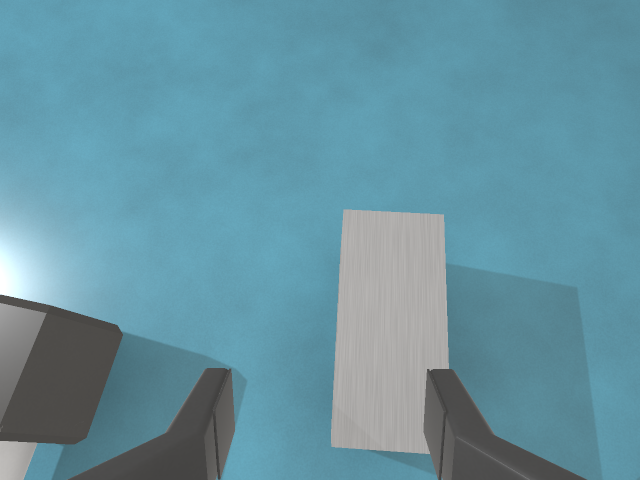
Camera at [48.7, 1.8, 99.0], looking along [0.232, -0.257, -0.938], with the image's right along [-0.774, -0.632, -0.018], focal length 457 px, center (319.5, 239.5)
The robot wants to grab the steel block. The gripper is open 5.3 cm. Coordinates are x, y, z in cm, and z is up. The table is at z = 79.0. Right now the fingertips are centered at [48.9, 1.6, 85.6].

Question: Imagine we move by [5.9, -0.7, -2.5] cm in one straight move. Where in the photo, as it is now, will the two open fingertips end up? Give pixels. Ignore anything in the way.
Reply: [142, 276] and [288, 276]

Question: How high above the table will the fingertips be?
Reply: 4.0 cm

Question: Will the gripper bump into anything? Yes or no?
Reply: Yes

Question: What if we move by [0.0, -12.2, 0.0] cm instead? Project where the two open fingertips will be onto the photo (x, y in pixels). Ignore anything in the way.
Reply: [473, 110] and [628, 109]
